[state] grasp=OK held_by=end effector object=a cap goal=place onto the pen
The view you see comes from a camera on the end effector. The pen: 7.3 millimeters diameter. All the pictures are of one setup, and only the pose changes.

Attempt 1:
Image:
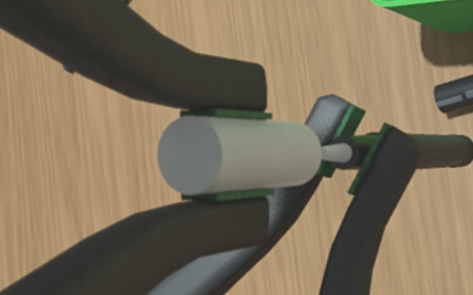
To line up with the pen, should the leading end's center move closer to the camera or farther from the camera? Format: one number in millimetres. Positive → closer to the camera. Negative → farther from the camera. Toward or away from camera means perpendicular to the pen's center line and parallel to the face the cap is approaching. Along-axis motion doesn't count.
0.0
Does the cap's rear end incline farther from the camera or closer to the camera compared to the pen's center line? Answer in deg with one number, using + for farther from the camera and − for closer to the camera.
0.0
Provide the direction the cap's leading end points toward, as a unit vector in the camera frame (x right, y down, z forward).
[0.40, -0.01, 0.92]

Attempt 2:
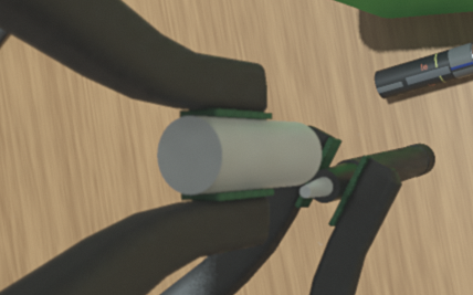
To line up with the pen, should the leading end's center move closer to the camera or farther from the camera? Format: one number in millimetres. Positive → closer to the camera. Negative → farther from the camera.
-4.0
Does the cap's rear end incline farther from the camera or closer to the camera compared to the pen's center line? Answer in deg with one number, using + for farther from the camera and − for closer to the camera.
4.9
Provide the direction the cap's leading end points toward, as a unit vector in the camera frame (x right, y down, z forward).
[0.40, -0.01, 0.92]

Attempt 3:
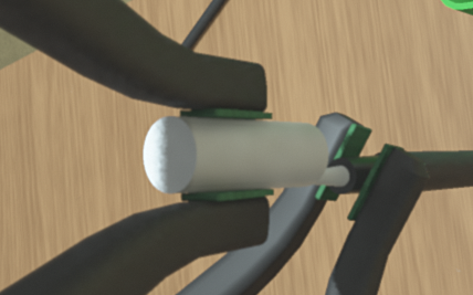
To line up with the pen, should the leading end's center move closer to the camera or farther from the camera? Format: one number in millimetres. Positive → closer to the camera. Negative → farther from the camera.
0.4
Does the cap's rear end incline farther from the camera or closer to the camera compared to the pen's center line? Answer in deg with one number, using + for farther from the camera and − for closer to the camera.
2.2
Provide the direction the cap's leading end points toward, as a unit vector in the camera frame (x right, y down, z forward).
[0.56, -0.01, 0.83]

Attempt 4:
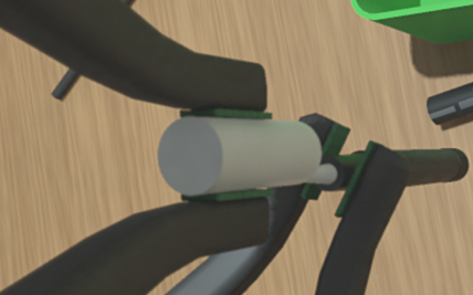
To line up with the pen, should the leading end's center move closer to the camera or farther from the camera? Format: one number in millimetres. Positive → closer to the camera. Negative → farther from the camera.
0.3
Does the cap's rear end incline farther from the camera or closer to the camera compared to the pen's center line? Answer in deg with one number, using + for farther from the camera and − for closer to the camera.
-0.1
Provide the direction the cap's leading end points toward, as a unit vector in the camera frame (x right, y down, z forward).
[0.39, -0.02, 0.92]

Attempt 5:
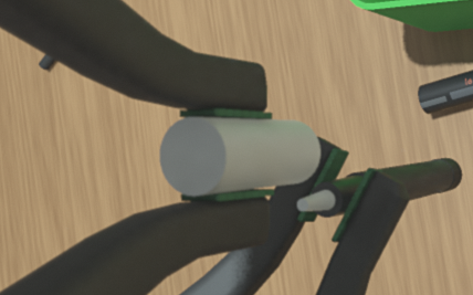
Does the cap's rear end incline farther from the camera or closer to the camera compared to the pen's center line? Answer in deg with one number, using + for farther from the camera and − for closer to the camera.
-0.6
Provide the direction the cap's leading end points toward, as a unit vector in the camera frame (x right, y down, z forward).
[0.37, -0.03, 0.93]

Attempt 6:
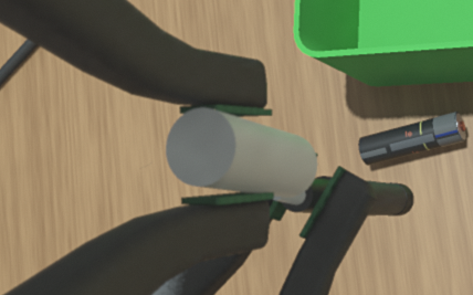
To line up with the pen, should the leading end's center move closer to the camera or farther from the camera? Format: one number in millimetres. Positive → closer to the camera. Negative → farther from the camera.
-4.3
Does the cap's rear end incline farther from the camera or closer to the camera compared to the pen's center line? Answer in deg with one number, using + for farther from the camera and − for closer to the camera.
1.5
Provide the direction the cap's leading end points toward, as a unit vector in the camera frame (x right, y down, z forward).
[0.31, 0.09, 0.95]

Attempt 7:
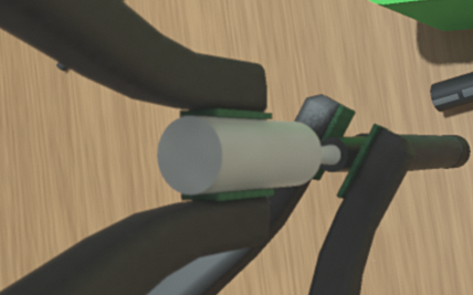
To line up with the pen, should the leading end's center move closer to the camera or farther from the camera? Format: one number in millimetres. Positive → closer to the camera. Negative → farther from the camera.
0.1
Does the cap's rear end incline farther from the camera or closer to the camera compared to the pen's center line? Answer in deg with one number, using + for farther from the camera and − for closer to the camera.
0.0
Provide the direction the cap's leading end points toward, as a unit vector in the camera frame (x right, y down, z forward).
[0.40, -0.01, 0.92]
